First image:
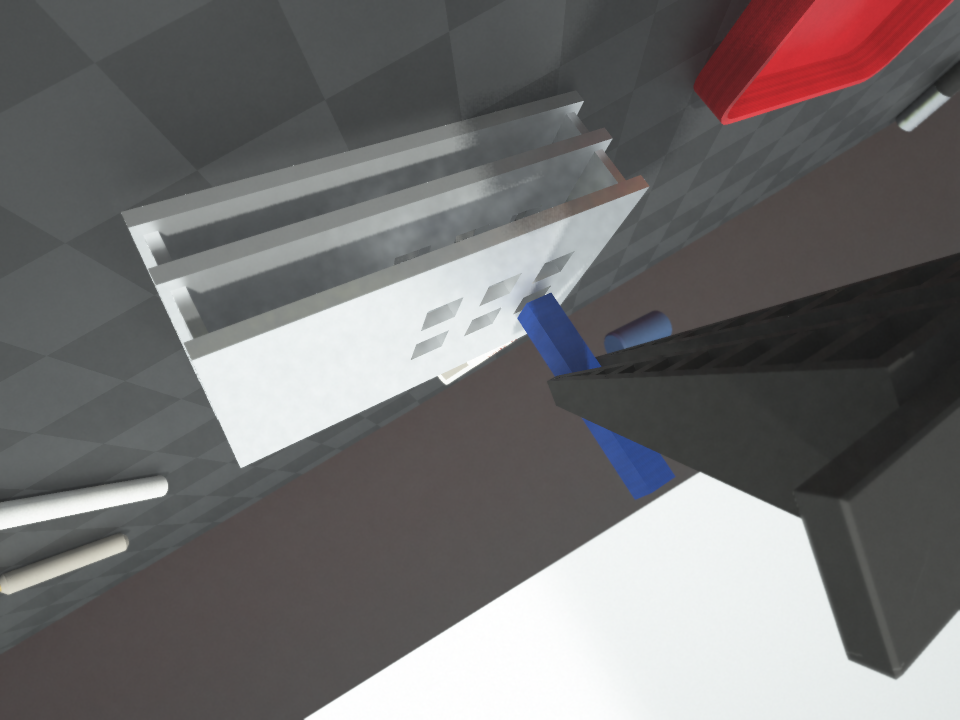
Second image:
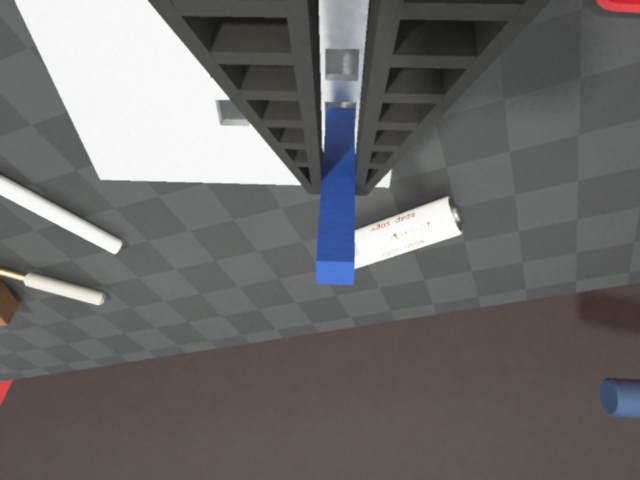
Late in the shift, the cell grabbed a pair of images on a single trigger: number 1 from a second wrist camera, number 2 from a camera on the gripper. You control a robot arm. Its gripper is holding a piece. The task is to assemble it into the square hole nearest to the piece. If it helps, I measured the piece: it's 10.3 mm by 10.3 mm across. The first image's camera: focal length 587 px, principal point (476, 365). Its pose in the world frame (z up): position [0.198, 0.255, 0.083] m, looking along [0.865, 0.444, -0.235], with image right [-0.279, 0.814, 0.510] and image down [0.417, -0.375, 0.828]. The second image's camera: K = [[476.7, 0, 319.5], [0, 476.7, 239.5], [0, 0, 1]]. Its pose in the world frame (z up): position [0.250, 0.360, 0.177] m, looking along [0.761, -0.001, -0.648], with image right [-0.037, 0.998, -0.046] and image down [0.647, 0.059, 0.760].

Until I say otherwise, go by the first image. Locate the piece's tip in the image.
(533, 305)
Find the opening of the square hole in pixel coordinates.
(531, 300)
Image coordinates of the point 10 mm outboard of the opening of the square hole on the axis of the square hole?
(547, 324)
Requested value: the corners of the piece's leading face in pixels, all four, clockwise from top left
(526, 303), (551, 292), (540, 307), (517, 318)
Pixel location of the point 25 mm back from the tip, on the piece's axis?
(574, 367)
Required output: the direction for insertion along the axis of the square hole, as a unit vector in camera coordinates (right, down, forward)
[-0.51, -0.83, 0.23]
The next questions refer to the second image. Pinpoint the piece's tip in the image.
(340, 119)
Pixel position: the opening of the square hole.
(340, 115)
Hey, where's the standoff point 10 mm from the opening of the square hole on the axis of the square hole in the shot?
(339, 132)
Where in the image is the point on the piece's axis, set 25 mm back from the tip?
(338, 164)
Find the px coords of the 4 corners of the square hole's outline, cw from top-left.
(324, 101), (356, 102), (355, 128), (324, 128)
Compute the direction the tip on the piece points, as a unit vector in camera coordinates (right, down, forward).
[0.05, -0.76, 0.65]
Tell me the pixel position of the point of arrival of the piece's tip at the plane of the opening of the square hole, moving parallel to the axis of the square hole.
(340, 116)
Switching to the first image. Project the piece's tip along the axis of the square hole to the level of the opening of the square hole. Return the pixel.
(531, 301)
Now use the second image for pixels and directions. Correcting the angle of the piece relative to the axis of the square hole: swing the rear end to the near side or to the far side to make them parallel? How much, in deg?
0°
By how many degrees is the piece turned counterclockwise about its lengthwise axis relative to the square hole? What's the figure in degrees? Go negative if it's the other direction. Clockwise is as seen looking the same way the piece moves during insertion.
0
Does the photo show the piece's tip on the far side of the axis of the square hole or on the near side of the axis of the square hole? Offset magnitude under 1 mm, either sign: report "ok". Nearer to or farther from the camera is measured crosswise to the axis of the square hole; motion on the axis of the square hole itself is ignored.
ok
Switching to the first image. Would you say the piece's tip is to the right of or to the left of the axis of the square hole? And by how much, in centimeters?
0.03 cm left
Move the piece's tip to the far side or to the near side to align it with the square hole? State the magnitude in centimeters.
0.04 cm to the near side
